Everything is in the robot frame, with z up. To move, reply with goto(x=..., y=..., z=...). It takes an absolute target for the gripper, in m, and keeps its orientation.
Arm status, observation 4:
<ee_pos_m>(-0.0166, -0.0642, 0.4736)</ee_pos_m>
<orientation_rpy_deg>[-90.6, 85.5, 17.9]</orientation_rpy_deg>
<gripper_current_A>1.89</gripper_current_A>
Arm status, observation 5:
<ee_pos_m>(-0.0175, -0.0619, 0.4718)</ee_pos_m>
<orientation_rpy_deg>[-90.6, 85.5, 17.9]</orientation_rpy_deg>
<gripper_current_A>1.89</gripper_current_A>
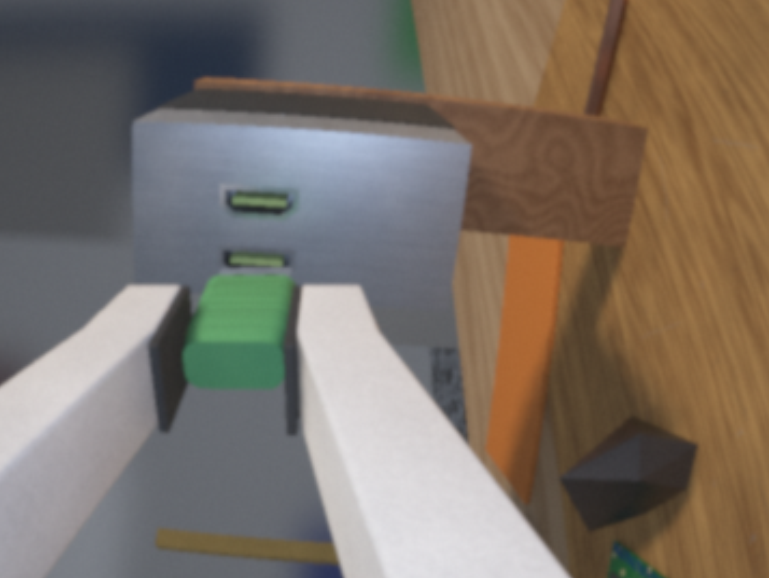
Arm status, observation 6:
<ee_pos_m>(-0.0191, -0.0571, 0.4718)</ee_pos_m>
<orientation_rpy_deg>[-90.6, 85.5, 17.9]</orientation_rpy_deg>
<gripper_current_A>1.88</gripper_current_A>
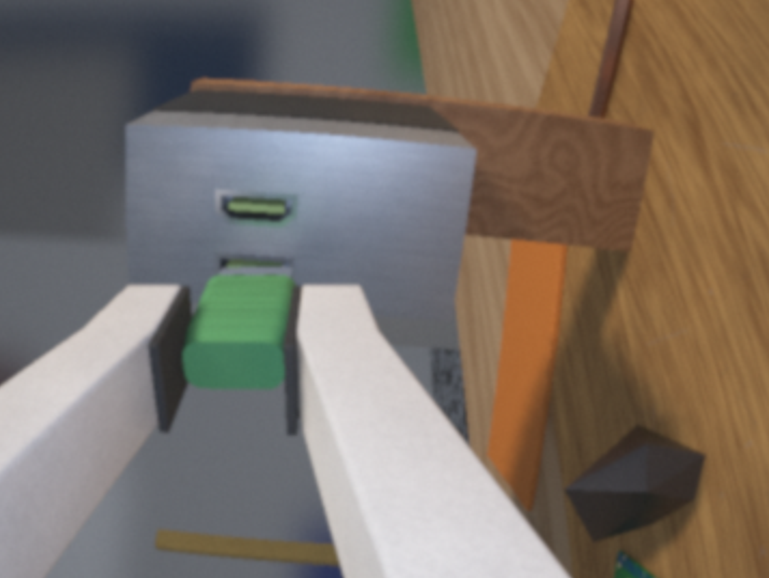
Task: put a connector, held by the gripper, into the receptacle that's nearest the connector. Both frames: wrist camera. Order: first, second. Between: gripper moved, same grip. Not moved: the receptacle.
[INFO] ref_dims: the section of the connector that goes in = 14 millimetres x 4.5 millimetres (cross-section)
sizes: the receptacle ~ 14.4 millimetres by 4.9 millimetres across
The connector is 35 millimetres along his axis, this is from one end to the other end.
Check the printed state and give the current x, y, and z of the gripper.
(-0.0191, -0.0571, 0.4718)
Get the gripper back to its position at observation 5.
goto(x=-0.0175, y=-0.0619, z=0.4718)
